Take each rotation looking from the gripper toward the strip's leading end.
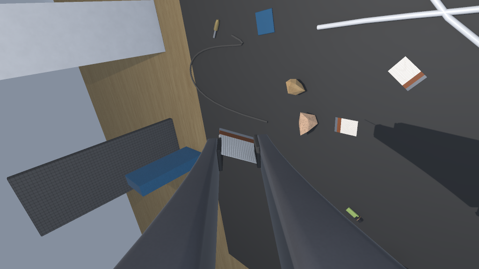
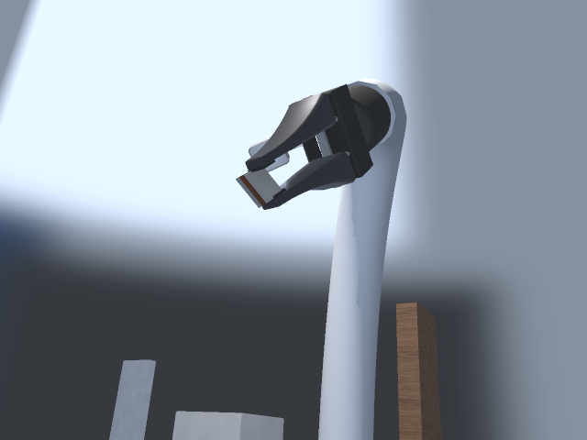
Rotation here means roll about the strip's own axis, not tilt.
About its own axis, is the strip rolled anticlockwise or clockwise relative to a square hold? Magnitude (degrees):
Clockwise, 23°

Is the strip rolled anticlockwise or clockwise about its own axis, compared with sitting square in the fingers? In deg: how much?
Clockwise, 23°
